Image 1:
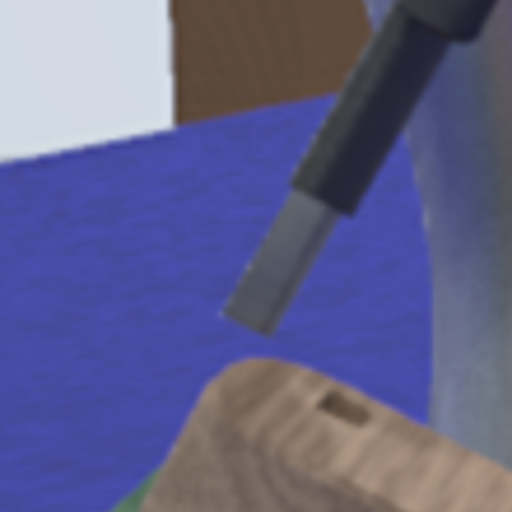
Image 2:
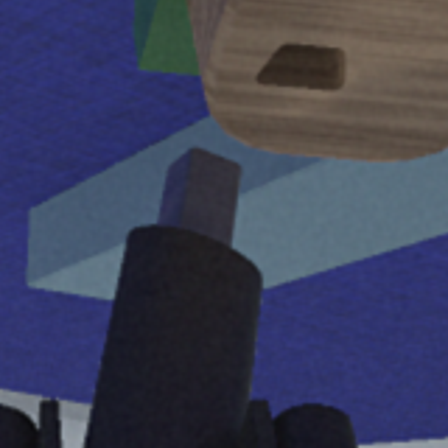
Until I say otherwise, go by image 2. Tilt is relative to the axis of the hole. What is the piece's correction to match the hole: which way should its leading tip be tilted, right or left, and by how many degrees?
Left, 12 degrees
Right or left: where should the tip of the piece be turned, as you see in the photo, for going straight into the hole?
left
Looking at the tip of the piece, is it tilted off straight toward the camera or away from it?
Away
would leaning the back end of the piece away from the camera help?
yes
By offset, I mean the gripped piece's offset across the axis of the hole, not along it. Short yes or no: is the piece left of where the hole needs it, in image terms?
Yes
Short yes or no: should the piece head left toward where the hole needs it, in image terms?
No
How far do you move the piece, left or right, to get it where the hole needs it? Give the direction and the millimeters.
12.4 mm right
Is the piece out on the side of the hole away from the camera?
Yes
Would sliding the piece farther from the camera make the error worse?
Yes
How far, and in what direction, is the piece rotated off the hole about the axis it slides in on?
10 degrees clockwise
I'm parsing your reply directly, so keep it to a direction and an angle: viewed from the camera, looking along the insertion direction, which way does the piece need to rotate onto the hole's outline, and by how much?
counterclockwise 10°
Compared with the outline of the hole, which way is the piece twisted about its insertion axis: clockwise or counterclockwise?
It's twisted clockwise.
